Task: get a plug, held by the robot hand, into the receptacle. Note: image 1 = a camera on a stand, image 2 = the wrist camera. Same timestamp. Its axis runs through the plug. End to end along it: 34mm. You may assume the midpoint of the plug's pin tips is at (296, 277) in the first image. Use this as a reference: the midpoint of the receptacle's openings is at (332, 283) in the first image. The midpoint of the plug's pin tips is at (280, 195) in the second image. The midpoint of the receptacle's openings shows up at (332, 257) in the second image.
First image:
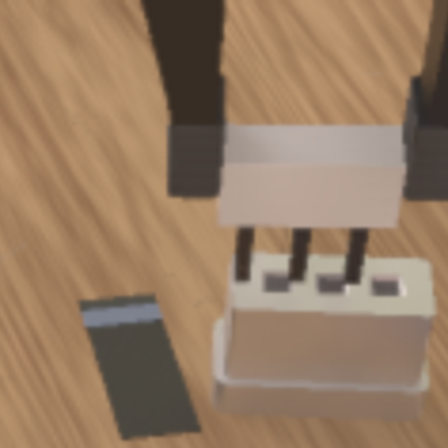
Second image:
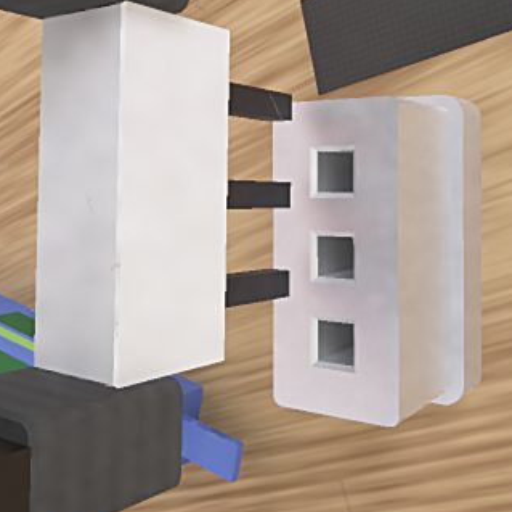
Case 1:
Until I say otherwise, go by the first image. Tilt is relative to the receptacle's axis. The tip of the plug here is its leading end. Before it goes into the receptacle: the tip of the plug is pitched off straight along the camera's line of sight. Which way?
Away from the lens

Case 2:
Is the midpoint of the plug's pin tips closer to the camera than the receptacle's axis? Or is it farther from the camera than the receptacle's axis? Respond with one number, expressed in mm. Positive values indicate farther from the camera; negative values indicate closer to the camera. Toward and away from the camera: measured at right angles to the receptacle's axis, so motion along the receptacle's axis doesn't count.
-6.6

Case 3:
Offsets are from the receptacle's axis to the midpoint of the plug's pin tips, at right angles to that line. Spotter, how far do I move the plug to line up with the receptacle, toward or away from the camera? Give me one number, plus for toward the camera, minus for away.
-6.6 mm
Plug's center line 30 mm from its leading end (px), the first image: (311, 160)
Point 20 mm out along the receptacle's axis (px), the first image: (345, 205)
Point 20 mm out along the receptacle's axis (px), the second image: (246, 273)
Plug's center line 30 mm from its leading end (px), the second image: (107, 192)
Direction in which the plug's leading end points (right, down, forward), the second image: [0.57, 0.03, 0.82]
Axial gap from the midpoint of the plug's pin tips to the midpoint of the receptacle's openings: 5.1 mm
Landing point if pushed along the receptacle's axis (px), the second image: (300, 194)
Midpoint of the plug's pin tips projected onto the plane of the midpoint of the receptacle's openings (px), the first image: (293, 297)
